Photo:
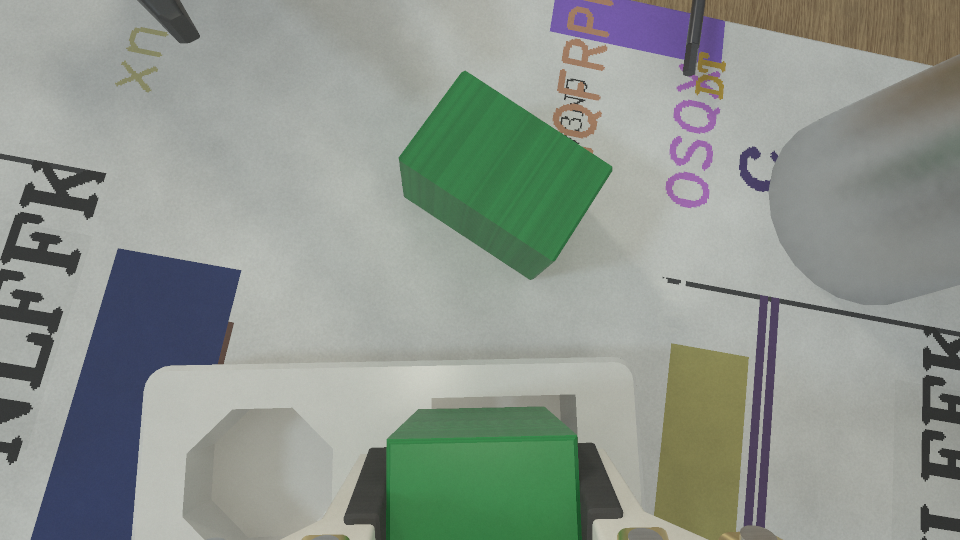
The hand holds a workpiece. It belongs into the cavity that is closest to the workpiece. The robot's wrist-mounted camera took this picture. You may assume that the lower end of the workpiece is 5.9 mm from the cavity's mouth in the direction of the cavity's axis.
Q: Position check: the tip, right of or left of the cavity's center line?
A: left
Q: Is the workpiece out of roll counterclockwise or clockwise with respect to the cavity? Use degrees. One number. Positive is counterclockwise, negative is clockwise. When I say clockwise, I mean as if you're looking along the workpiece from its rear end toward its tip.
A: 0
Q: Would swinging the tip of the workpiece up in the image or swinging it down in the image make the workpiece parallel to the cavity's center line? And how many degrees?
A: down, 2 degrees
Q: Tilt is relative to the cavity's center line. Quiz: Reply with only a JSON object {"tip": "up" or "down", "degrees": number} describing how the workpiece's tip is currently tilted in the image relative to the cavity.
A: {"tip": "up", "degrees": 2}
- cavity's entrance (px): [506, 472]
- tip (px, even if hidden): [482, 472]
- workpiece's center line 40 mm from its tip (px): [483, 522]
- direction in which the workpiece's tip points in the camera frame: [0.00, 0.14, 0.99]
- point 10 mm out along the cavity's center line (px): [512, 479]
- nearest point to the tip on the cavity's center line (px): [509, 476]
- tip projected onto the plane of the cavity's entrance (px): [480, 468]
